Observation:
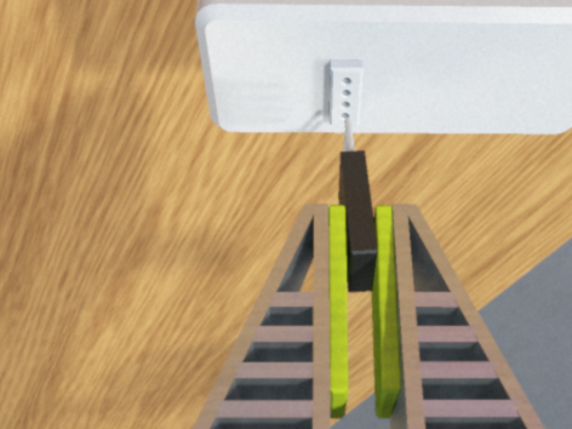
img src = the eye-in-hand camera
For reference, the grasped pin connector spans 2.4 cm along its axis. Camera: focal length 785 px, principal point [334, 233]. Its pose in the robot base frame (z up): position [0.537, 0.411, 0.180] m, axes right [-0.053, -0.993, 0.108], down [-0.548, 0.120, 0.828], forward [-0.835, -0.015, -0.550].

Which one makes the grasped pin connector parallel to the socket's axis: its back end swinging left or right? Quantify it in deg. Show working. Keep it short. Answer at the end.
Tip at [346, 137]
20 mm back along its center line: [359, 247]
If it were straight, that would be at [349, 246]
The difference has a component of 10.1 px right
At about 7.18 px/mm, that's 10.1 / 7.18 = 1.4 mm
Its back end leans asin(1.4 / 20) = 4° that way, so its tip points left
So: 4 degrees left
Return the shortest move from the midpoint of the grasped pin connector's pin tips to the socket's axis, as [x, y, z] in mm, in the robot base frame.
[3.4, -0.1, 0.0]
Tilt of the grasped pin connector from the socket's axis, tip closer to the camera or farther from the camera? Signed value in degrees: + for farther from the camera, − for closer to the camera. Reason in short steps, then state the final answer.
If it were straight, the grasped pin connector would be seen about 49° from end-on
It's seen about 51° from end-on
Its back end leans 51 - 49 = 2° farther from the camera, so its tip points closer to the camera
So: -2
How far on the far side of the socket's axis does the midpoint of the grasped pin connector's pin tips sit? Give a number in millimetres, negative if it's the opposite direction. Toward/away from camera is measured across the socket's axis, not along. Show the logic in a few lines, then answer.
Tip at [346, 137], socket at [345, 99]
Gap along the axis ≈ 4.6 mm
Pushed straight in, it lands at [346, 114]
Its miss has a component of 15.1 px farther from the camera
Scale that way ≈ 4.45 px/mm
Offset = 15.1 / 4.45 = 3.4 mm
So: 3.4
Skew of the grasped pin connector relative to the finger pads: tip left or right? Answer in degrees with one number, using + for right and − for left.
-4
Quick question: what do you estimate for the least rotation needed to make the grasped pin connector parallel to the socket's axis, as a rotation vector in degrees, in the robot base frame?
[-4, 1, 0]
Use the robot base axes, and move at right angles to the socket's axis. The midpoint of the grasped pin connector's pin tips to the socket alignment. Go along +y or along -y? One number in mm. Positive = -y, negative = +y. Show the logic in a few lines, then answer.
Move right ≈ 0.0 mm, along [-0.02, -0.99, 0.10]
Move farther from the camera ≈ -3.4 mm, along [-1.00, 0.02, 0.00]
y: 0.0 × -0.99 + -3.4 × 0.02 = -0.1 mm
So: 0.1
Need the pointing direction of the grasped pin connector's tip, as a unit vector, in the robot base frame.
[0.02, -0.03, -1.00]
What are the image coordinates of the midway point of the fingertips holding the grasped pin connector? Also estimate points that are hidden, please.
[358, 225]
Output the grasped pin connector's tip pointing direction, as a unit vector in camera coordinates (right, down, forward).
[-0.08, -0.84, 0.54]
